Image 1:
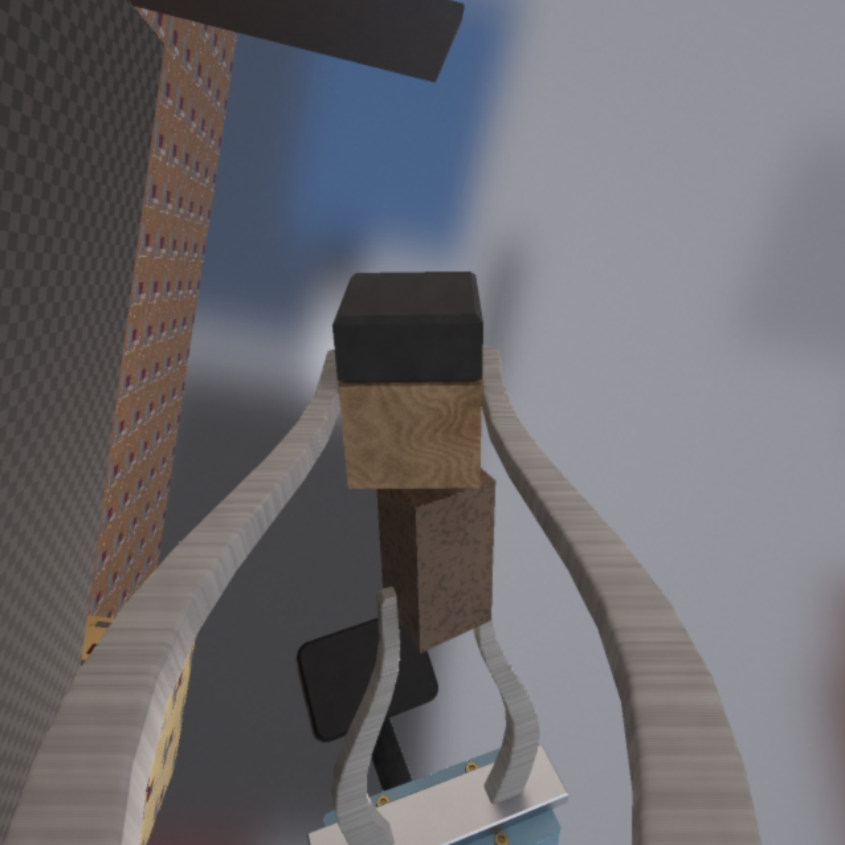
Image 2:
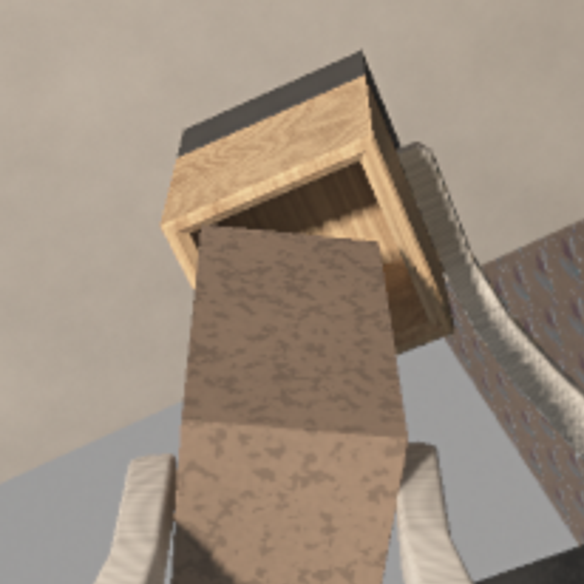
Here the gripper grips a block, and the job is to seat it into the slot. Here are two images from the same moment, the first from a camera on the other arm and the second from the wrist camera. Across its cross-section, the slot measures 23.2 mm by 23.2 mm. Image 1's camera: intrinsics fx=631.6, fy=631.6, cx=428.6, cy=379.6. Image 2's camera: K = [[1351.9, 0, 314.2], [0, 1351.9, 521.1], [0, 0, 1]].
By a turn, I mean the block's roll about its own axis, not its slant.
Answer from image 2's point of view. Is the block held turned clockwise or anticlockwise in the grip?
clockwise
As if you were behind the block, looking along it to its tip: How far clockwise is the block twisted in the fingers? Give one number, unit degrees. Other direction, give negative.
10
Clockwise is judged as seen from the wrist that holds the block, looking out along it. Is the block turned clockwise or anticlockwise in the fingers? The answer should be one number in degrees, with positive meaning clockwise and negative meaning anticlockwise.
10
